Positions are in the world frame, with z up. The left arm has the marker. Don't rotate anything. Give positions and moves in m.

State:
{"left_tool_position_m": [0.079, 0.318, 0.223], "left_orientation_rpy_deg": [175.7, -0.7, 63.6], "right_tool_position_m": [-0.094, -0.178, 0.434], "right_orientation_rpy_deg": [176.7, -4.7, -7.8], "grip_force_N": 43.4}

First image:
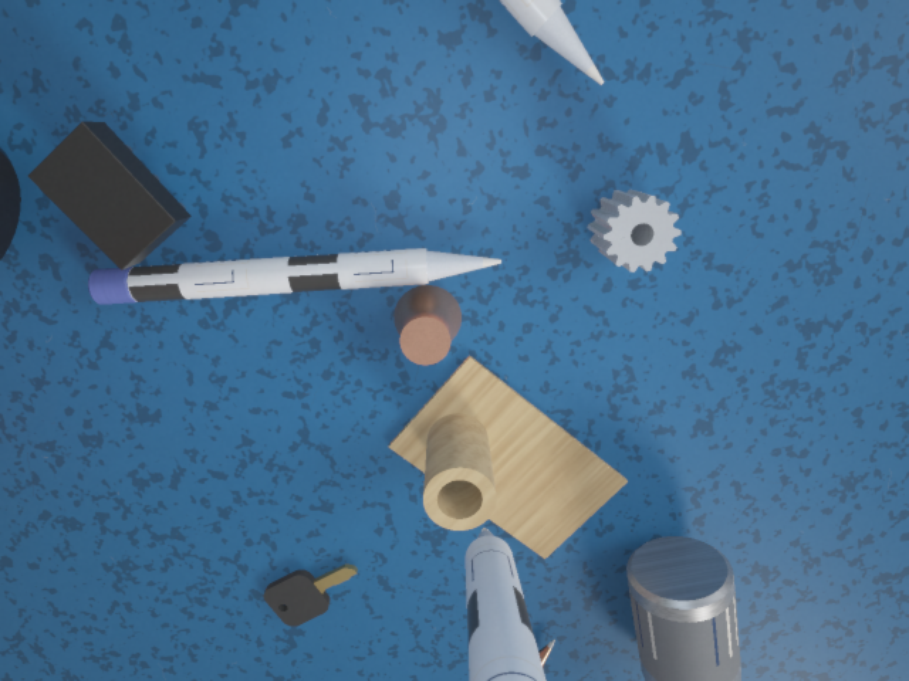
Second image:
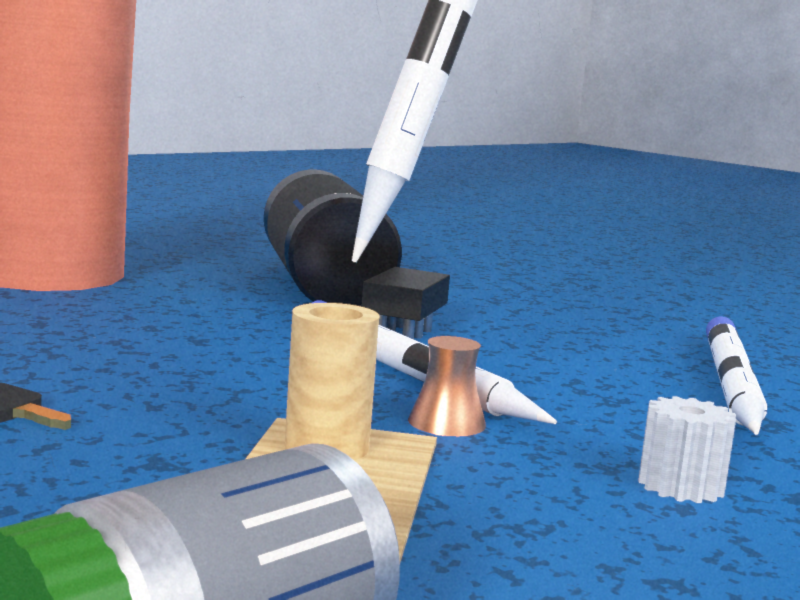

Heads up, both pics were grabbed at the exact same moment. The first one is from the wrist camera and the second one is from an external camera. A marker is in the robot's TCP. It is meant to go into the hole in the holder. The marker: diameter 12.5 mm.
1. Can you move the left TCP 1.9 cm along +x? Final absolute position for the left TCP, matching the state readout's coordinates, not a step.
[0.098, 0.318, 0.223]
